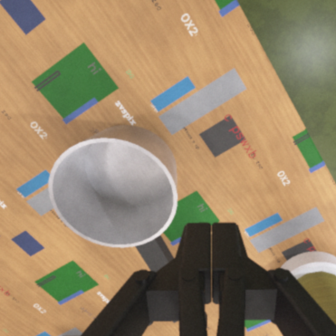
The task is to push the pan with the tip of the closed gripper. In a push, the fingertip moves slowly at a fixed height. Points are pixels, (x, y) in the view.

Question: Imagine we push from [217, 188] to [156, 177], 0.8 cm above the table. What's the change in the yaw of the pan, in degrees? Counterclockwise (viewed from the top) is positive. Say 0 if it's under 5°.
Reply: 19
